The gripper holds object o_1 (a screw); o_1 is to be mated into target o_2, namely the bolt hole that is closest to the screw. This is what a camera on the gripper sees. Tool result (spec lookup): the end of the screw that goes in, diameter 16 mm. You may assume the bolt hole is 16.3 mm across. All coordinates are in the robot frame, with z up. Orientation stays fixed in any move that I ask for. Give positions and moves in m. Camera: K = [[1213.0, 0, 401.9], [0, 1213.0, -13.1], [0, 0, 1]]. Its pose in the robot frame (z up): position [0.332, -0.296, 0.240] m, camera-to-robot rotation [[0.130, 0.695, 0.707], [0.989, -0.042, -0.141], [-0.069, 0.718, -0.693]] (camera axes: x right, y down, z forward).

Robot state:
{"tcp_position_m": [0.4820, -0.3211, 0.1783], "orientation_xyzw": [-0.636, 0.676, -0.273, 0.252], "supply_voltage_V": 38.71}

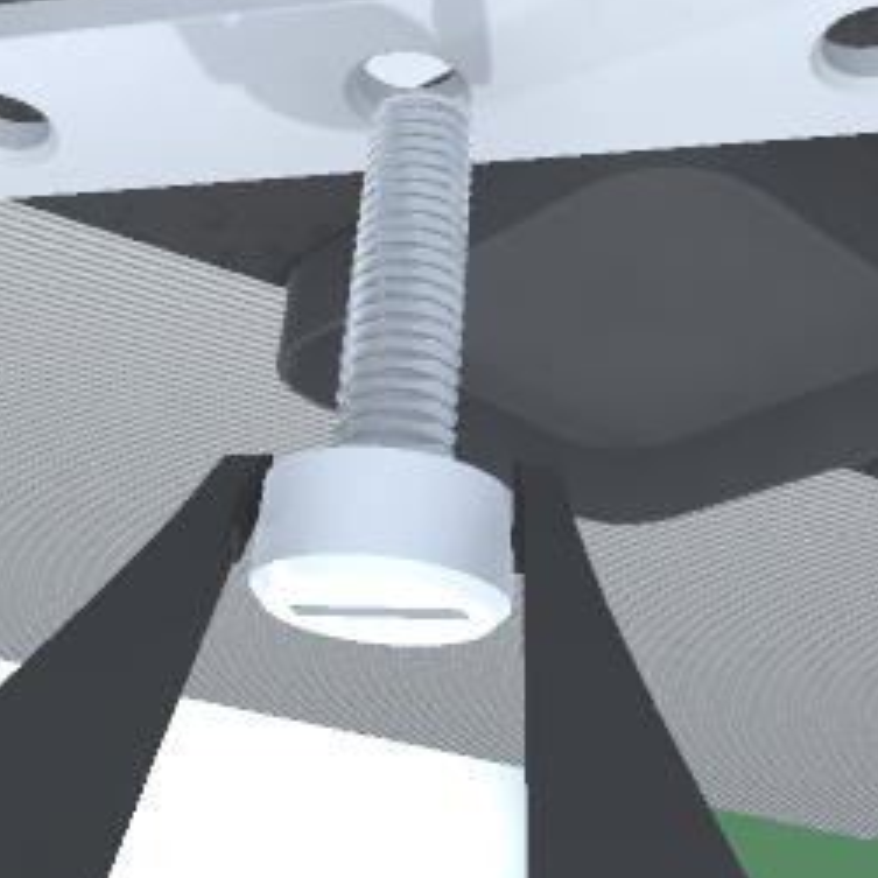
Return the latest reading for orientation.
[-0.636, 0.676, -0.273, 0.252]
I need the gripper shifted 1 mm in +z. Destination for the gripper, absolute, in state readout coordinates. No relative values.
[0.4820, -0.3211, 0.1793]
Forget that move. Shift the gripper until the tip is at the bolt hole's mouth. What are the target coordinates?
[0.4828, -0.3240, 0.1725]
